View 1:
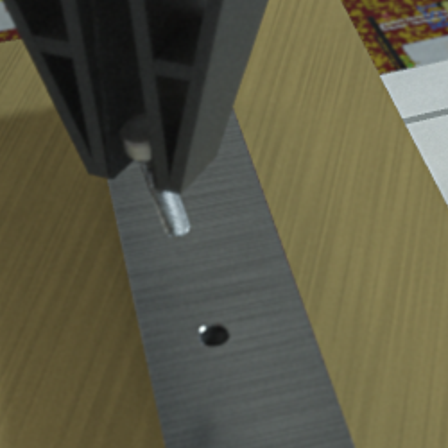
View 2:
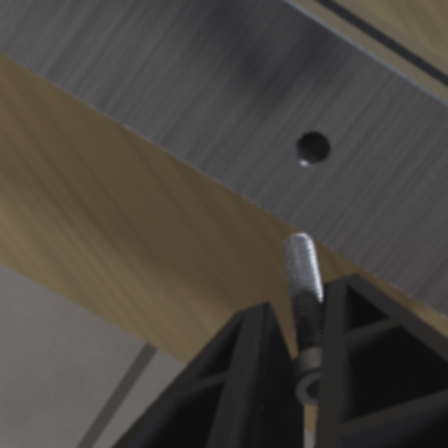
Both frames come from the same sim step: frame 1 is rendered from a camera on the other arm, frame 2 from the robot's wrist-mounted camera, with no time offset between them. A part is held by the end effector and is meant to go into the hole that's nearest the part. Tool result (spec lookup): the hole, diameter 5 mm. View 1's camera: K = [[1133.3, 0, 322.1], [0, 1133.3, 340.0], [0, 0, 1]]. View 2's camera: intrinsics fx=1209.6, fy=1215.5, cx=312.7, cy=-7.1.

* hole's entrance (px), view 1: (214, 334)
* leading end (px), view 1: (177, 227)
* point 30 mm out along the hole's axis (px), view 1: (194, 200)
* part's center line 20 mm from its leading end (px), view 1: (146, 142)
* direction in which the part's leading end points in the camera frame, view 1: [0.11, 0.52, 0.85]
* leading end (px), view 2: (297, 245)
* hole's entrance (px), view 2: (313, 148)
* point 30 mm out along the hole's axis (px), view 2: (328, 262)
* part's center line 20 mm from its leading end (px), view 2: (317, 368)
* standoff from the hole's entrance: 0.024 m
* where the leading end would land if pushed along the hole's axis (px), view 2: (289, 158)
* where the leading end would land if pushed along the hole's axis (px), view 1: (194, 330)
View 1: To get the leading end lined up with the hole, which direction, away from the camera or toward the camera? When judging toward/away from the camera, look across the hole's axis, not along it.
toward
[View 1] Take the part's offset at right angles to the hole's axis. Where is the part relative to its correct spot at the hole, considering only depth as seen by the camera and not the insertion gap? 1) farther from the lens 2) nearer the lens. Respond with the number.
1
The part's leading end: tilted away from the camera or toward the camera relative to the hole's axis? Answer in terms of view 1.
away
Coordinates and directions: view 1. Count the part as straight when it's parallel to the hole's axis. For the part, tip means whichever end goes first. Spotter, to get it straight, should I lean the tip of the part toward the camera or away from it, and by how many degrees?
Toward the camera, 10°
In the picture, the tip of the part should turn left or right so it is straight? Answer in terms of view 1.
left
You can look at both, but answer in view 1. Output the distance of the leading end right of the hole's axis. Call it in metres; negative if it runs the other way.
-0.003
